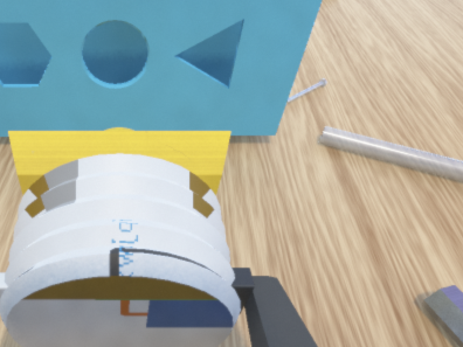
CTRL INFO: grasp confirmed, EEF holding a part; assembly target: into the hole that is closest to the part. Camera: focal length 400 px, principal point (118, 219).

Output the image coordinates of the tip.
(119, 151)

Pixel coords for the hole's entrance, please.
(115, 56)

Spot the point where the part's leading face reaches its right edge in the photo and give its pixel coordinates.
(148, 151)

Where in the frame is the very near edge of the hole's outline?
(114, 22)

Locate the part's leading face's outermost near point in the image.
(119, 127)

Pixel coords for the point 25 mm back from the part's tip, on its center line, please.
(119, 206)

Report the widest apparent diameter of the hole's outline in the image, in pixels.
65

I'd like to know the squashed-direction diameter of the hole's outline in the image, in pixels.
64

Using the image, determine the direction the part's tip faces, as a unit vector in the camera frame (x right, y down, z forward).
[0.00, -0.78, 0.63]

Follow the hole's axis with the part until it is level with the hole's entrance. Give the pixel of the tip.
(118, 61)

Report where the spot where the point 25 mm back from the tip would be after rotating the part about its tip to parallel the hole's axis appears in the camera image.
(119, 202)

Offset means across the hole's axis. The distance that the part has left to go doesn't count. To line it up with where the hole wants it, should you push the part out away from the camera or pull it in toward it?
Pull in

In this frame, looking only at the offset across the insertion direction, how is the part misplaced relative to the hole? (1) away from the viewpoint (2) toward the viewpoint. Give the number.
1

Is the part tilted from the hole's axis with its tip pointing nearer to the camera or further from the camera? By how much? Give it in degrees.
4° nearer

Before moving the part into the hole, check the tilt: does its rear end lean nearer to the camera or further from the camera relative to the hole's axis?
further

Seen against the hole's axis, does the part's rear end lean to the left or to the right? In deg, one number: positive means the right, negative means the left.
0
